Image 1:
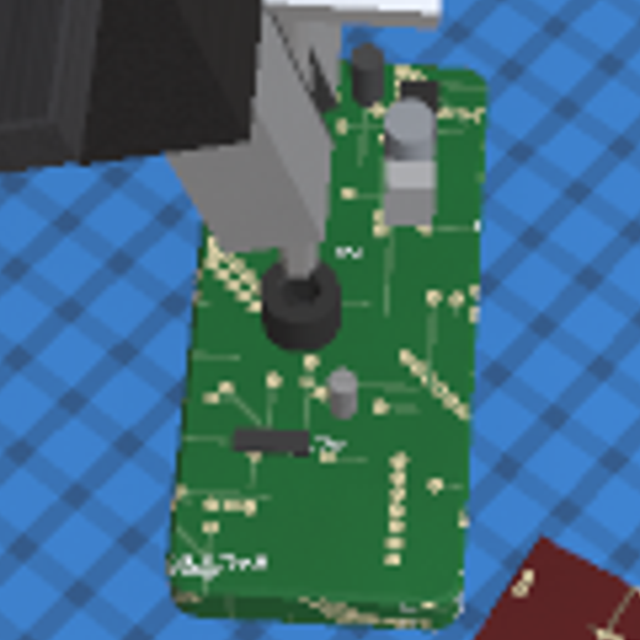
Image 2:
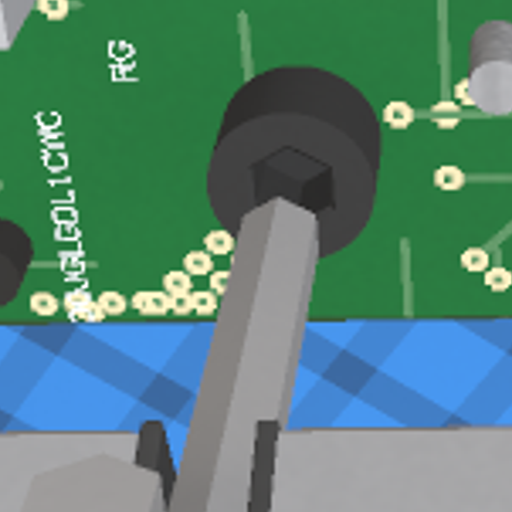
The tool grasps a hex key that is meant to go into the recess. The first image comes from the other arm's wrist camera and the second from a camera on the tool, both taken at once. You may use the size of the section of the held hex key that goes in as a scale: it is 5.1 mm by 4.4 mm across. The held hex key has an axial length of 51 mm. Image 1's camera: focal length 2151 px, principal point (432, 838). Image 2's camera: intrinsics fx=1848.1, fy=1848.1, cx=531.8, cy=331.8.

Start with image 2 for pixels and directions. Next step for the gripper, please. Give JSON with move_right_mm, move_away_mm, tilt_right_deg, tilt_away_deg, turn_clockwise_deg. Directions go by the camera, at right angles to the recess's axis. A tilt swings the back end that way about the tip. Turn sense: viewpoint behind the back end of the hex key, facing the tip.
{"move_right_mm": 0.0, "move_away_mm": 0.0, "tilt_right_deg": 0, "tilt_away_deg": 0, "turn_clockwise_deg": 0}
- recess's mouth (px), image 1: (299, 288)
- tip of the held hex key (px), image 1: (298, 263)
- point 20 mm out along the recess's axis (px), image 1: (294, 193)
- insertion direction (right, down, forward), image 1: [-0.02, 0.35, 0.94]
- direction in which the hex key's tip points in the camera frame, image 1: [-0.03, 0.35, 0.94]
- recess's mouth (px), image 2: (290, 189)
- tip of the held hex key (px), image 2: (281, 230)
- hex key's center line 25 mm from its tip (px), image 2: (228, 476)
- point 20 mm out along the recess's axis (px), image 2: (254, 362)
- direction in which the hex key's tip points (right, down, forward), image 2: [-0.01, -0.54, 0.84]
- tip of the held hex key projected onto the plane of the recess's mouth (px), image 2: (290, 188)
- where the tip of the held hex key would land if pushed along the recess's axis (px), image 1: (300, 288)
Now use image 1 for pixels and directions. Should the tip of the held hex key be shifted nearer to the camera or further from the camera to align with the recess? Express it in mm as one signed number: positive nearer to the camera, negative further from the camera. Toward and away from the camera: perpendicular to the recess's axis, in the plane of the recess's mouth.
0.0
